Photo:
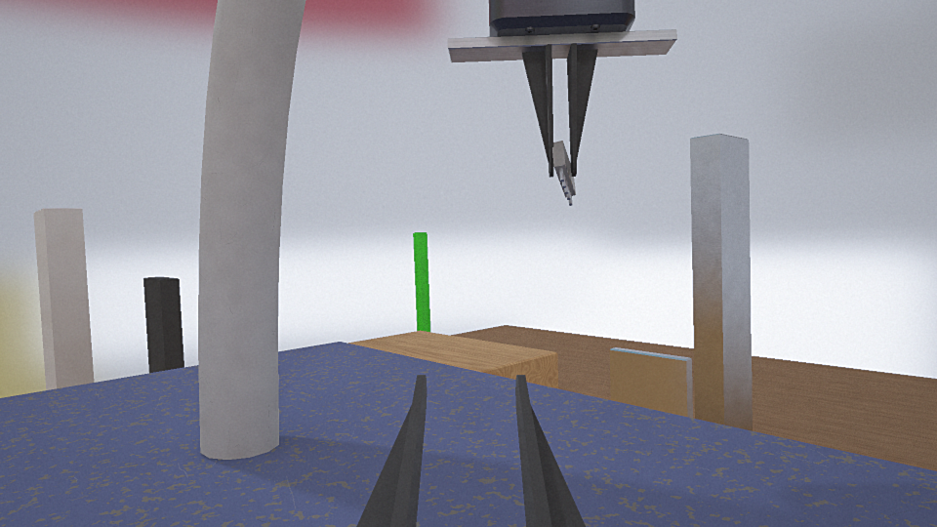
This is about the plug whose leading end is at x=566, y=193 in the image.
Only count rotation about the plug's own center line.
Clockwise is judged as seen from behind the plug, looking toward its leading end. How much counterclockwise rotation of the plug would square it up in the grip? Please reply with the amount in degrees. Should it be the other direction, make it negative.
18

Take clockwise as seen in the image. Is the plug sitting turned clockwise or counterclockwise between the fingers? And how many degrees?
counterclockwise, 18 degrees

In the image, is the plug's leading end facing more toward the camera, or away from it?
toward

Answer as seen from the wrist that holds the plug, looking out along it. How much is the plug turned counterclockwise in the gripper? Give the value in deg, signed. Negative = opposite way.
-18

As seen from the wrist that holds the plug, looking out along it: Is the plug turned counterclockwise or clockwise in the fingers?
clockwise
